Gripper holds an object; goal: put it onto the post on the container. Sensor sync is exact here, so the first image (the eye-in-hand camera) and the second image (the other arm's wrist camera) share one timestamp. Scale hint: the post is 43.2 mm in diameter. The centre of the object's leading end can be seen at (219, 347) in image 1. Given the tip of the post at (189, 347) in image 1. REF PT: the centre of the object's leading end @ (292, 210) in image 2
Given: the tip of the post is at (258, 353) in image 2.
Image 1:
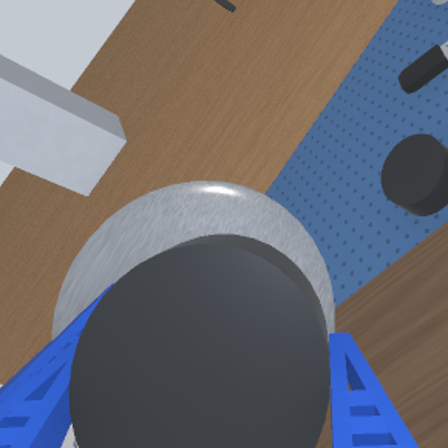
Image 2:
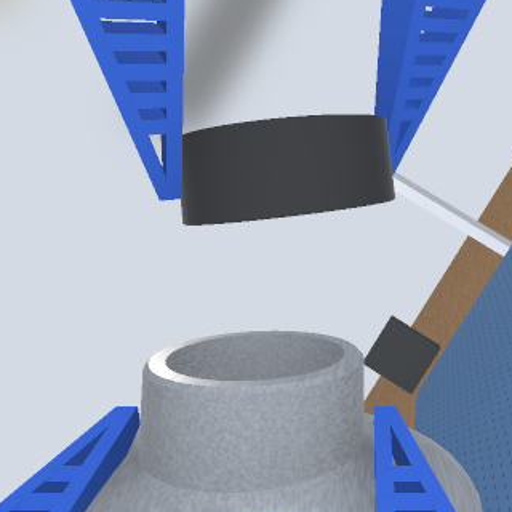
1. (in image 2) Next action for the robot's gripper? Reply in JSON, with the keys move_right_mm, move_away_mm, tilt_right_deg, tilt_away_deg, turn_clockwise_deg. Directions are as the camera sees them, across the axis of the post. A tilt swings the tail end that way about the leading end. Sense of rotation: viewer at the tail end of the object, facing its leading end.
{"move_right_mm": -6.6, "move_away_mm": -10.6, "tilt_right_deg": 7, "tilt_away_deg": 2, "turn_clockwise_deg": 0}
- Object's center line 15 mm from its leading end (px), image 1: (204, 372)
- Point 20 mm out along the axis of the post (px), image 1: (179, 375)
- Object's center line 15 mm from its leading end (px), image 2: (285, 146)
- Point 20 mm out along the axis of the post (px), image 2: (260, 253)
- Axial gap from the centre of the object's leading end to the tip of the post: 28.8 mm
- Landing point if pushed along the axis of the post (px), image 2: (289, 339)
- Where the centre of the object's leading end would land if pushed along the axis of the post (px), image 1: (225, 313)
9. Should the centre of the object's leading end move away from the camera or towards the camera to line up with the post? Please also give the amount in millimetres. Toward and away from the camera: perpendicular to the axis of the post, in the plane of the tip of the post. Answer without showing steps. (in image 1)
Away, 10.3 mm
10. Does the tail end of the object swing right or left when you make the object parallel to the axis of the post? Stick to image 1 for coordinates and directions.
Right
